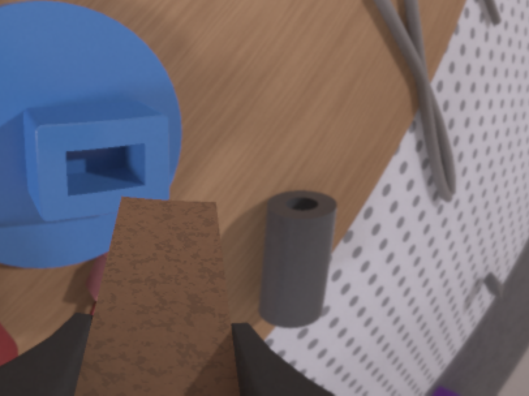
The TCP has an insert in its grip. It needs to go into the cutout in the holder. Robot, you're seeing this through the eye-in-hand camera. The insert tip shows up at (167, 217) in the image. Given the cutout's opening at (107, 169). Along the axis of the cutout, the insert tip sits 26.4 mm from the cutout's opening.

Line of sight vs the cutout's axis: 29.3°
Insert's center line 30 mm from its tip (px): (161, 337)
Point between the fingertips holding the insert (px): (161, 336)
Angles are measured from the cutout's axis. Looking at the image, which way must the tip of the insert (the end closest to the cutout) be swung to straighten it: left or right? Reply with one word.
left
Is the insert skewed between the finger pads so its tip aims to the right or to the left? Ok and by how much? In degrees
0.0°
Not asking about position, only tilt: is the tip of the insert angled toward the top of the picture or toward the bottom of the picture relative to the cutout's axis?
Up
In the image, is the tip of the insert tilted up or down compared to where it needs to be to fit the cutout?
up
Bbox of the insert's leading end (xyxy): [124, 197, 212, 234]
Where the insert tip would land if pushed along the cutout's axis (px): (114, 169)
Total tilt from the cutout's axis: 29.6°
